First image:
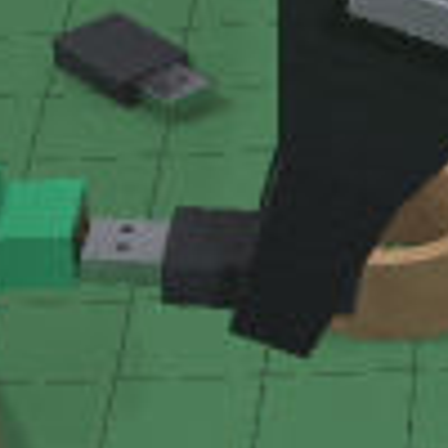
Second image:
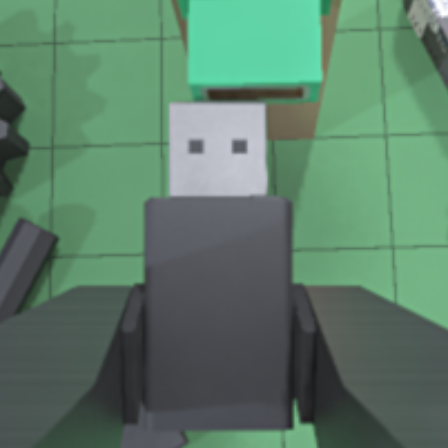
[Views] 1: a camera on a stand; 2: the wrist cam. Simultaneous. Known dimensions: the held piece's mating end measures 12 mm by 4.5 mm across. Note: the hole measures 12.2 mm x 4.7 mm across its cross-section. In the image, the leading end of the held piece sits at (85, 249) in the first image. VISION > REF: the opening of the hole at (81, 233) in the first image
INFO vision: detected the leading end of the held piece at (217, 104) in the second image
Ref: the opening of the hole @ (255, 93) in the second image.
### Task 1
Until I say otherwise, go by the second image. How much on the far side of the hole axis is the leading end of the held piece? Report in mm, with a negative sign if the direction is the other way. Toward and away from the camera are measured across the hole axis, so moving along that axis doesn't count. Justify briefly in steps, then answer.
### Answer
The second image: tip at (217, 104), hole at (255, 93)
The first image: tip at (85, 249), hole at (81, 233)
Let g be the gap along the axis, d the offset away from the second image's camera, and s the offset to the right in the second image
s ≈ -4.8 mm
In the second image it looks 1.3 mm out along the axis: 0.95 g + 0.3 d + 0.01 s = 1.3
In the first image it looks 2.4 mm across the axis (down is positive): 0.88 d - 0.48 s = 2.4
Solving: g = 1.4 mm, d = 0.1 mm
=> 0.1

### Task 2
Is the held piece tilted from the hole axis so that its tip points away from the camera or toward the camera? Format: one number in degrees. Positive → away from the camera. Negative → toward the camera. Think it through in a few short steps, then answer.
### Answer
If it were straight, the held piece would be seen about 73° from end-on
It's seen about 79° from end-on
Its rear end leans 79 - 73 = 6° away from the camera, so its tip points toward the camera
=> -6

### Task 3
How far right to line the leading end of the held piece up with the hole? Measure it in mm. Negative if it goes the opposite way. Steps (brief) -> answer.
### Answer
Tip at (217, 104), hole at (255, 93)
Gap along the axis ≈ 1.4 mm
Pushed straight in, it lands at (217, 94)
Its miss has a component of 37.8 px left
Scale that way ≈ 7.87 px/mm
Offset = 37.8 / 7.87 = 4.8 mm
=> 4.8

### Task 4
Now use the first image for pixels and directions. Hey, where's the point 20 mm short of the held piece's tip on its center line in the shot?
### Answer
(223, 258)

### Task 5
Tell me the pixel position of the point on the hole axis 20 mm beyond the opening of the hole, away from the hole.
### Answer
(216, 229)

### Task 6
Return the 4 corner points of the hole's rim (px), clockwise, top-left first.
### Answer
(85, 197), (88, 225), (76, 269), (72, 241)

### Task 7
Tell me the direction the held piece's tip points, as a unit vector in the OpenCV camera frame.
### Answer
[-0.99, -0.06, 0.09]

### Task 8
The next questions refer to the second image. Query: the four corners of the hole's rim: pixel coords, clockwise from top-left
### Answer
(205, 88), (304, 86), (303, 98), (208, 100)

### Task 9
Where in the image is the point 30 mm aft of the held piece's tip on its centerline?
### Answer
(218, 344)

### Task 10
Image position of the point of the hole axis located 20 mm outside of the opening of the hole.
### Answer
(256, 250)

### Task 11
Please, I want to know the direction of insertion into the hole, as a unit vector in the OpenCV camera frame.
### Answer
[0.00, -0.98, 0.19]

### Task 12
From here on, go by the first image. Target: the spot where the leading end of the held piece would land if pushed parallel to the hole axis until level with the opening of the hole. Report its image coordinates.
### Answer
(76, 249)

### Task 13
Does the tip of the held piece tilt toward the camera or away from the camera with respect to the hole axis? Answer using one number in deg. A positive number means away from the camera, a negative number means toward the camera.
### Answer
-3

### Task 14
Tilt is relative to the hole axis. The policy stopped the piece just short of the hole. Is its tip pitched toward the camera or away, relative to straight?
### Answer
Its tip is pitched toward the camera.
